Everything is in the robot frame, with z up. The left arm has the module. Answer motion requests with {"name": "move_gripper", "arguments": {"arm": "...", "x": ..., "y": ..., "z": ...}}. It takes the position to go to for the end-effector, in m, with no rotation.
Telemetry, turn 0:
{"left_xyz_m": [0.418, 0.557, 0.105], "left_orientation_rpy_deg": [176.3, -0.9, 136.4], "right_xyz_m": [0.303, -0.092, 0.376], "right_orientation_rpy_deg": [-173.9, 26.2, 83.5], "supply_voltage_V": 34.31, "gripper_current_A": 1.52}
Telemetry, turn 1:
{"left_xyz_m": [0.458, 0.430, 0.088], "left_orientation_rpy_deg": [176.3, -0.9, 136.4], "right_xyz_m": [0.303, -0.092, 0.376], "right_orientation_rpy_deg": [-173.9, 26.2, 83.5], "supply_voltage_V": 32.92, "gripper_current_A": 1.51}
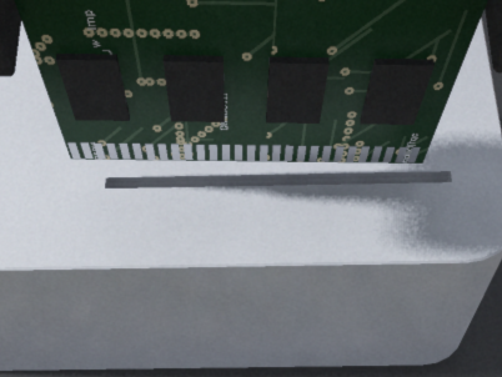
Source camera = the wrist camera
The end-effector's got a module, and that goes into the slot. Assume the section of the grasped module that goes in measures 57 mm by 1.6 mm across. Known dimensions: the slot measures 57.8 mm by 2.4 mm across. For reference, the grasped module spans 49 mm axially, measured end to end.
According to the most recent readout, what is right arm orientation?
[-173.9, 26.2, 83.5]

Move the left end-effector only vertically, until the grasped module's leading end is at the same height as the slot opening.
{"name": "move_gripper", "arguments": {"arm": "left", "x": 0.458, "y": 0.430, "z": 0.084}}
